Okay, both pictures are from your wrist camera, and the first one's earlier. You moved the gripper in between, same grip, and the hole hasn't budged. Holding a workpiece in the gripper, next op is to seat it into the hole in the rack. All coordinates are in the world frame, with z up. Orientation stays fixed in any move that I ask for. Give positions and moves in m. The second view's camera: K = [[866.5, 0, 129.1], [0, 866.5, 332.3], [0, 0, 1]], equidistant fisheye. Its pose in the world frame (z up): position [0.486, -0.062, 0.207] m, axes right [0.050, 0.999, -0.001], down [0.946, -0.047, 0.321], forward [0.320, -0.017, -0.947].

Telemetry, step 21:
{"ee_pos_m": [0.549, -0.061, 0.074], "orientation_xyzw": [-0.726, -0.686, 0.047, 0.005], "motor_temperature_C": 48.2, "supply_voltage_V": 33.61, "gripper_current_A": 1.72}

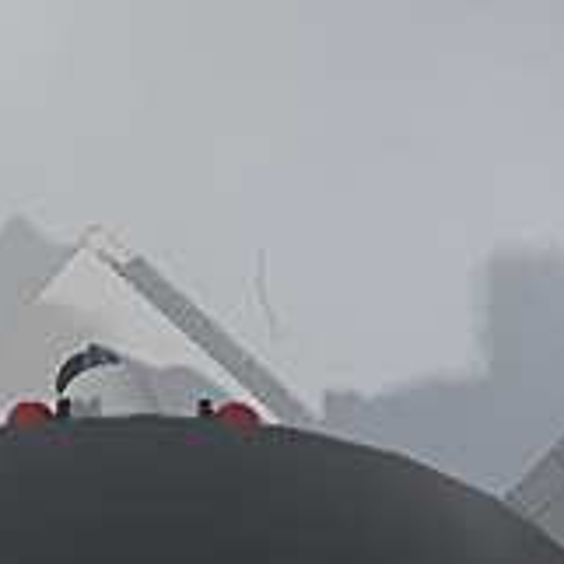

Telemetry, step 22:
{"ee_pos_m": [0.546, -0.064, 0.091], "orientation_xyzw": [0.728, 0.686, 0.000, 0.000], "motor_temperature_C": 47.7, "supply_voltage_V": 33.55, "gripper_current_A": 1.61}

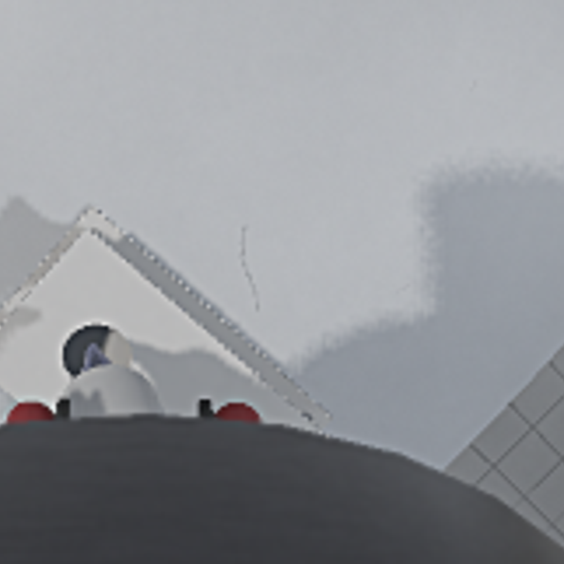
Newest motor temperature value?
47.7 C
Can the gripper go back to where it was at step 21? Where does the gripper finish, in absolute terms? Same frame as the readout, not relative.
[0.549, -0.061, 0.074]
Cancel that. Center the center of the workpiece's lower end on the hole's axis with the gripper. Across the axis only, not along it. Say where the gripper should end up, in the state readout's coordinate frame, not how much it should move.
[0.555, -0.064, 0.091]
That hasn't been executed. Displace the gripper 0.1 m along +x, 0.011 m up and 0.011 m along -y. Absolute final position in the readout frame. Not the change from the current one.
[0.646, -0.075, 0.102]
